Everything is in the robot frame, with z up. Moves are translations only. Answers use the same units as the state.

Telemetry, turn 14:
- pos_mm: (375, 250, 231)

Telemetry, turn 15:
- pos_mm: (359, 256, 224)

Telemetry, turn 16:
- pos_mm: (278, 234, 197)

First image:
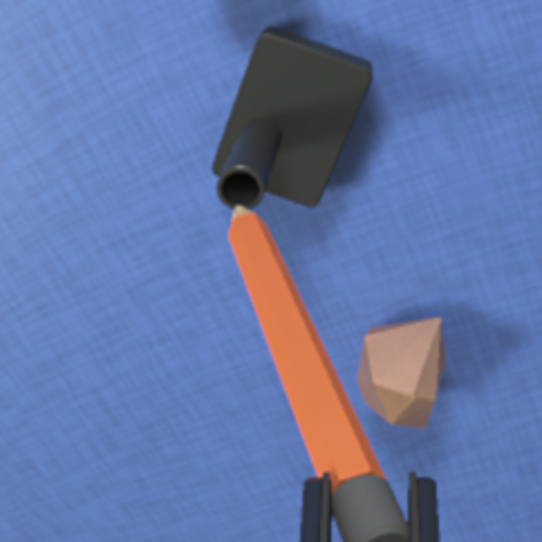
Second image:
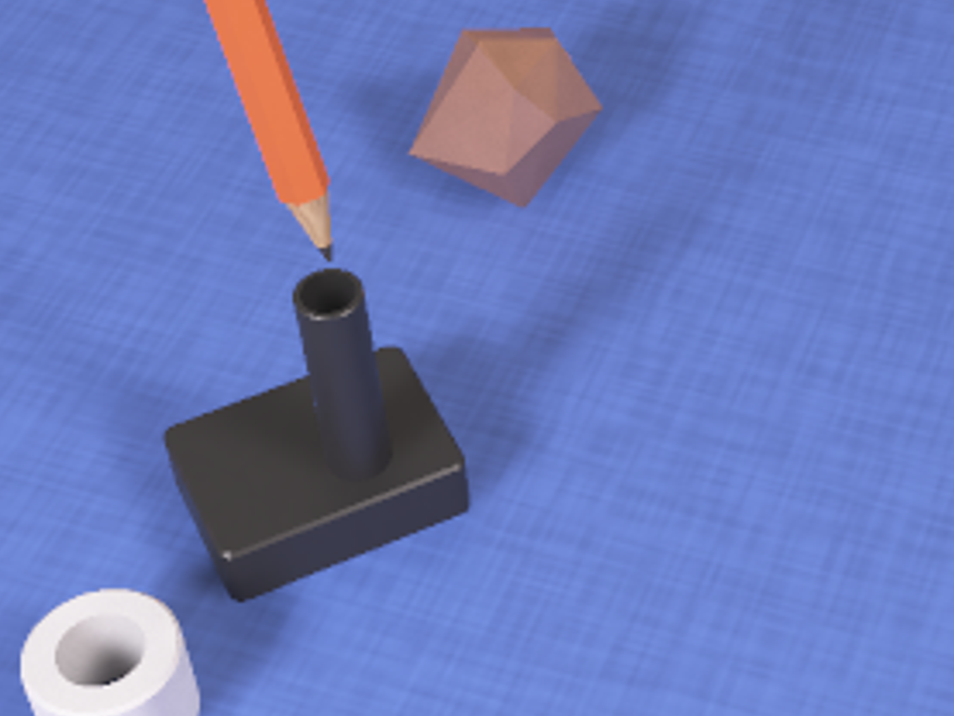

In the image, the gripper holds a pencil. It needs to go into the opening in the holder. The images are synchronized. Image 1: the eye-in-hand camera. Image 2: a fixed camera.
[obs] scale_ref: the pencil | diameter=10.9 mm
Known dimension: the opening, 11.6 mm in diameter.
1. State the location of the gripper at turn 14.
(375, 250, 231)
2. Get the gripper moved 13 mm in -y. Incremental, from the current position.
(0, -13, 0)
